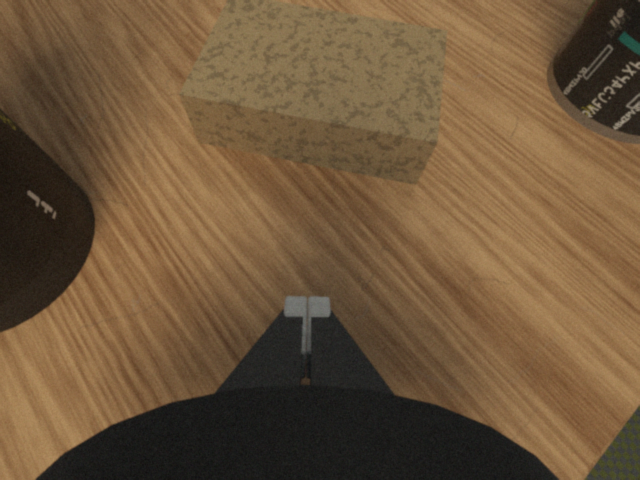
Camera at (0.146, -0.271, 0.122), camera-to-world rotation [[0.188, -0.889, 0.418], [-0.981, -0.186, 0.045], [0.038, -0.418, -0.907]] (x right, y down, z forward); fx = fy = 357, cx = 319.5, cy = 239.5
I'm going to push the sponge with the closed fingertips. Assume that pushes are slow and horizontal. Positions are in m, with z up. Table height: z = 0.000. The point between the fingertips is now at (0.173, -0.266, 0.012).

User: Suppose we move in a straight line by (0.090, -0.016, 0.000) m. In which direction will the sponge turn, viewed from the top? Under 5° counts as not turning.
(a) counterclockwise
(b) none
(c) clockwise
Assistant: a
